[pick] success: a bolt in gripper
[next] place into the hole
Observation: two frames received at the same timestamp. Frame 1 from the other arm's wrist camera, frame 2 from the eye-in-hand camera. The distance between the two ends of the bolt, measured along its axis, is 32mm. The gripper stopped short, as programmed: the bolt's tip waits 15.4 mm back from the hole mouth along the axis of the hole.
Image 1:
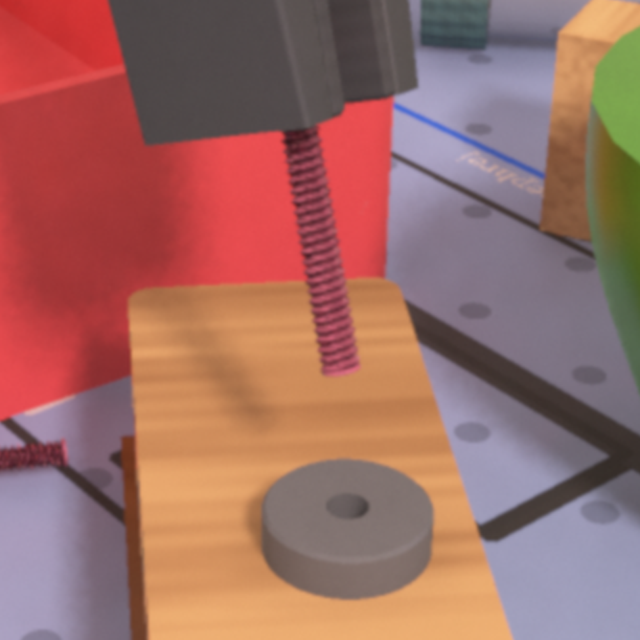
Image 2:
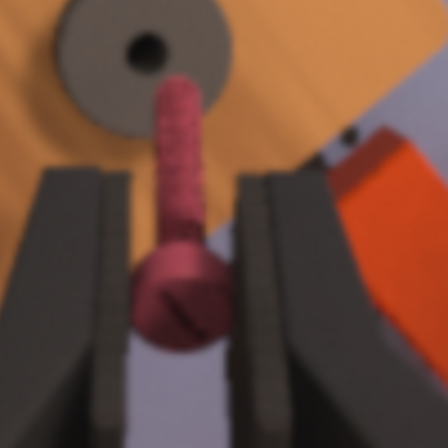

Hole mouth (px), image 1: (347, 506)
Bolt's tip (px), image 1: (341, 371)
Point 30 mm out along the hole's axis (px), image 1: (357, 237)
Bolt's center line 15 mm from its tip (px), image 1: (314, 215)
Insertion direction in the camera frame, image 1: [0.00, 0.83, 0.56]
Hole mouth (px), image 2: (147, 53)
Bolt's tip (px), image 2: (177, 95)
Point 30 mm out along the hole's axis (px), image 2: (214, 114)
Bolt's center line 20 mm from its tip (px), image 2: (180, 221)
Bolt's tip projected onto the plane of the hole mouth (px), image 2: (146, 66)
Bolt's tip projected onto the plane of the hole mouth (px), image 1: (337, 502)
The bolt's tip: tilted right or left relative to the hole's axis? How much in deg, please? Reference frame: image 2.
9.9° right
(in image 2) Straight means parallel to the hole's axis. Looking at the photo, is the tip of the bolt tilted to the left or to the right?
To the right.
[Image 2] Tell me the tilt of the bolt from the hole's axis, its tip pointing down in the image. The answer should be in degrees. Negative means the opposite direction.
-18.4
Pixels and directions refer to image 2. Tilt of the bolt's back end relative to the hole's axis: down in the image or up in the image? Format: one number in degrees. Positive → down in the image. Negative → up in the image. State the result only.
18.4
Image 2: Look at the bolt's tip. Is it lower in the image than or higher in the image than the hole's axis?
Lower
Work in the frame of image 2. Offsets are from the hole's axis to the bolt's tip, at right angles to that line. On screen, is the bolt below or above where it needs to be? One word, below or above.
below
